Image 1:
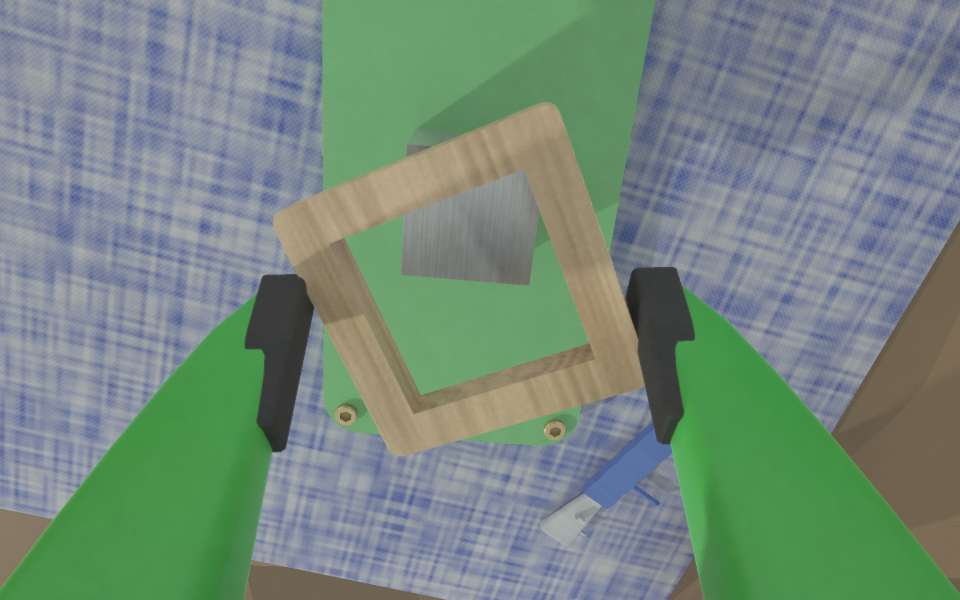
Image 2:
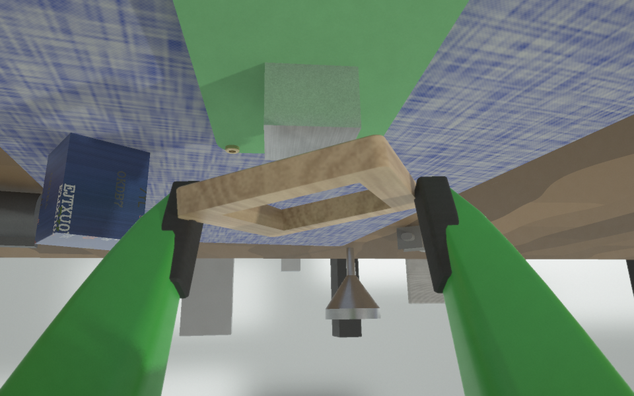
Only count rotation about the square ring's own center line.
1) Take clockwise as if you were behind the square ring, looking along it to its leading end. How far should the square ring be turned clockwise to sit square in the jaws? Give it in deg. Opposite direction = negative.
21
